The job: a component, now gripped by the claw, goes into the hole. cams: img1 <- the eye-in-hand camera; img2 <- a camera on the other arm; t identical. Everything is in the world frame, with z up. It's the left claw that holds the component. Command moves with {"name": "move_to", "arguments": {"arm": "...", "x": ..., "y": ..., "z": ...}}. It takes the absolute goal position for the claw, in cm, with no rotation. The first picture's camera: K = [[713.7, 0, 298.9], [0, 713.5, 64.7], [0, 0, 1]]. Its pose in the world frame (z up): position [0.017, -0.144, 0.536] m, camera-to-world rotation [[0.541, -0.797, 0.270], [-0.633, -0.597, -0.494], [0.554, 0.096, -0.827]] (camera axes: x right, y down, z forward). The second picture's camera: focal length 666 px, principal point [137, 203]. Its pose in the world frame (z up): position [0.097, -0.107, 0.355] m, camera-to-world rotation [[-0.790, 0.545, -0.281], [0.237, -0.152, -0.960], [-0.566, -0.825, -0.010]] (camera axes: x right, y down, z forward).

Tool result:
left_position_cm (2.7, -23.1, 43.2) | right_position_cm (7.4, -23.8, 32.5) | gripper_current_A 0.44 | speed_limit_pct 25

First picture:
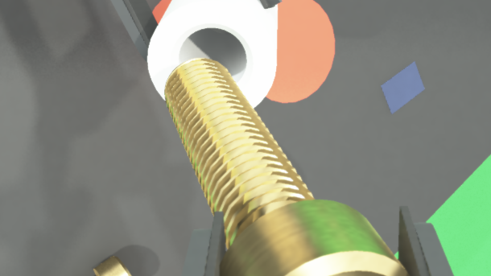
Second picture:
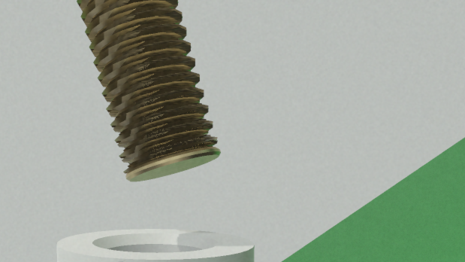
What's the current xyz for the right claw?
(7.4, -23.8, 32.5)
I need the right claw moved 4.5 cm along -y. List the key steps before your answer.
Now at (7.4, -23.8, 32.5)
Move by (0.0, -4.5, 0.0)
x: 7.4 + 0.0 = 7.4
y: -23.8 - 4.5 = -28.3
z: 32.5 + 0.0 = 32.5
Final answer: {"name": "move_to", "arguments": {"arm": "right", "x": 7.4, "y": -28.3, "z": 32.5}}
